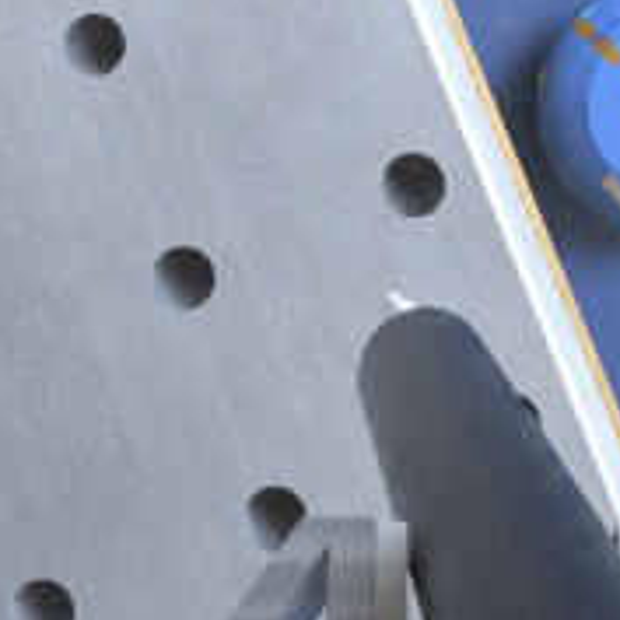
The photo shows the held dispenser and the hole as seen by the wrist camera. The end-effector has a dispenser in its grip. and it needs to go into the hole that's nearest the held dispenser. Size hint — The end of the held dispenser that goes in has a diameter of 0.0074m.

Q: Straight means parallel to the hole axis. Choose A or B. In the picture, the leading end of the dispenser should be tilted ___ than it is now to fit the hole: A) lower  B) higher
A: B
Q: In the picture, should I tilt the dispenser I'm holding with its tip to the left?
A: No
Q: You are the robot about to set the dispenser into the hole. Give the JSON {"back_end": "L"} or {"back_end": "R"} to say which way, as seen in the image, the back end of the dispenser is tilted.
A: {"back_end": "R"}
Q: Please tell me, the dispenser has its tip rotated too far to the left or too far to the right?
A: Too far to the left.
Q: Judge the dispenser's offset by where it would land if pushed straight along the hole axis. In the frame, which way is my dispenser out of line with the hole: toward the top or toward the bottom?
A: bottom
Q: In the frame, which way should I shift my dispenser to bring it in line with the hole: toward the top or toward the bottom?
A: top
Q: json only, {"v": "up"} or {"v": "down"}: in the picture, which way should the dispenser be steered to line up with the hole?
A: {"v": "up"}
